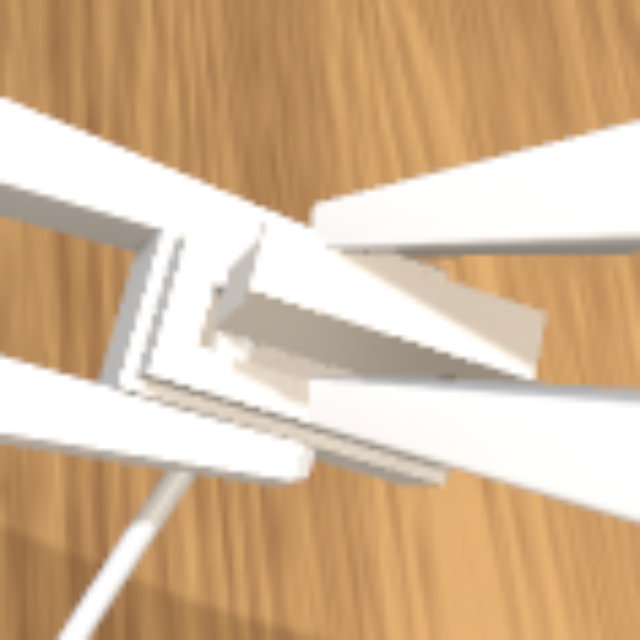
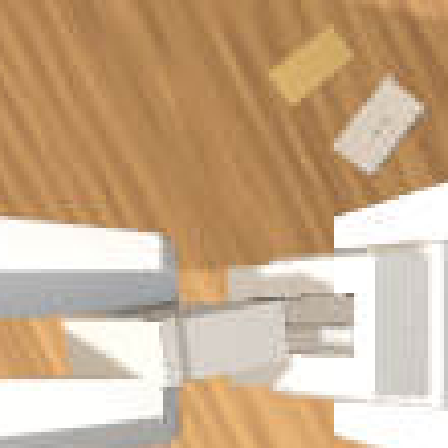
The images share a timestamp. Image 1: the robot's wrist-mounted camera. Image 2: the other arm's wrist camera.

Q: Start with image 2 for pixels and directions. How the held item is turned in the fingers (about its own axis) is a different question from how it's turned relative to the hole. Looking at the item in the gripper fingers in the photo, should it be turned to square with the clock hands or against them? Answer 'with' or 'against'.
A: against

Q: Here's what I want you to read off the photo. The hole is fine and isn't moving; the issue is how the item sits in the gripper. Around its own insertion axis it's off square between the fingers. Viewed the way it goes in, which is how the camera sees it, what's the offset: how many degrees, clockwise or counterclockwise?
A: 17 degrees clockwise

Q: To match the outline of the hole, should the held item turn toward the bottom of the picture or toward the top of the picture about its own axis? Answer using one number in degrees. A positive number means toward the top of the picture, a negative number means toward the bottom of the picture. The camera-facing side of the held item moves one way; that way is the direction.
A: 0

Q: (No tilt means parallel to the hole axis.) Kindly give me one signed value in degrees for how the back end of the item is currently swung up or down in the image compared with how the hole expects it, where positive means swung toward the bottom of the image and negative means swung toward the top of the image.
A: +9°

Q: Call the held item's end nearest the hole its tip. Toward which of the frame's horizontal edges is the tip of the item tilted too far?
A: Toward the top edge

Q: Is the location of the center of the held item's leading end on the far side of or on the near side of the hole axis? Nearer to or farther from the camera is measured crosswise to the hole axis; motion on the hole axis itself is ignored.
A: Near side

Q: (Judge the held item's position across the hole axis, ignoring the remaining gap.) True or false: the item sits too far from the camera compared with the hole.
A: False
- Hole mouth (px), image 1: x=327, y=352
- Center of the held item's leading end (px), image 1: x=345, y=339
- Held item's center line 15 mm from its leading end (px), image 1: x=397, y=303
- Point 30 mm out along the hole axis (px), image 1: x=424, y=329
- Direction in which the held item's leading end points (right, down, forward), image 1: [-0.22, 0.23, 0.95]
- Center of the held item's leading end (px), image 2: x=231, y=329
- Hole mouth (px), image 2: x=292, y=325
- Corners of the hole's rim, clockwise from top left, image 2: x=241, y=298, x=353, y=293, x=353, y=357, x=241, y=352
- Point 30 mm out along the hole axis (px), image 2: x=66, y=325
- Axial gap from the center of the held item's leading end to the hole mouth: 9.2 mm
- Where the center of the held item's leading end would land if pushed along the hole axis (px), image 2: x=297, y=328
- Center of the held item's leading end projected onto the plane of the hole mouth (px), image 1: x=319, y=346

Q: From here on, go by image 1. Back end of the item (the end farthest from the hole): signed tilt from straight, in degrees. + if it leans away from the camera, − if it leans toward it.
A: 4°

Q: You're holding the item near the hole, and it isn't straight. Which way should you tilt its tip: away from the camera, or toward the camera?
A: away
